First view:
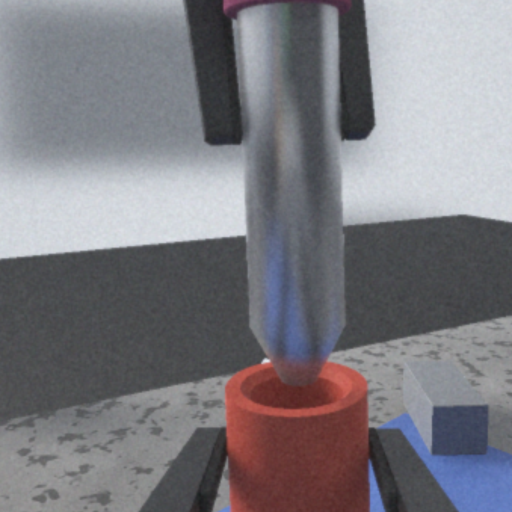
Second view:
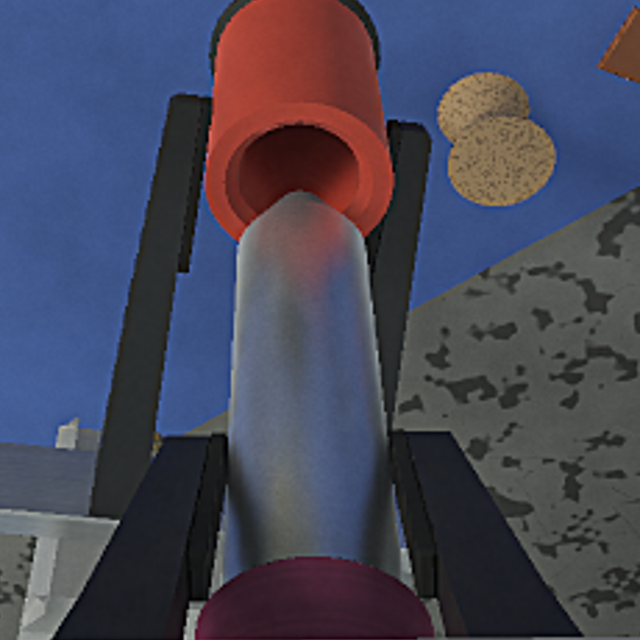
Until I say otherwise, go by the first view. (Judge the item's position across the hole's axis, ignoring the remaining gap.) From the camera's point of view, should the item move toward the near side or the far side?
Toward the far side.
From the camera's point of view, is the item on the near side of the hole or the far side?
The near side.
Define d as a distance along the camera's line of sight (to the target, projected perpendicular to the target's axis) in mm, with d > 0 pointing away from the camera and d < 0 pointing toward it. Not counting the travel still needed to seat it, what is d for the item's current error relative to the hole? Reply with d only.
-3.4
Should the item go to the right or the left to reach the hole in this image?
The left
